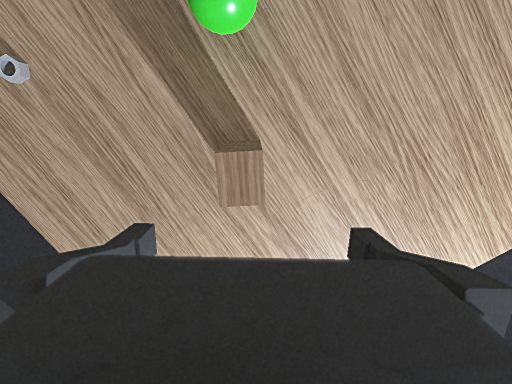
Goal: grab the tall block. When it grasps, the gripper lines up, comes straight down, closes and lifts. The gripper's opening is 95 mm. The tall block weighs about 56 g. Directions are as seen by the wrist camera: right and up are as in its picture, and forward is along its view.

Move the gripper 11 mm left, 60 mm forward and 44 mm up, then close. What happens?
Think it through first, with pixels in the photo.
Open fingertips: [173, 162] and [304, 165]
Their height above the table: 63 mm
Way in: clear.
The fingers overlap it by 32 mm from their tips.
Width at the pads: 29 mm
Once gripped, the pads press on it head-on.
Weight: about 56 g
Center of mass: [243, 166], 4 mm horizontally from the middle of where it's gripped
The pads can hold that.
Answer: It's held firmly, and lifts cleanly.
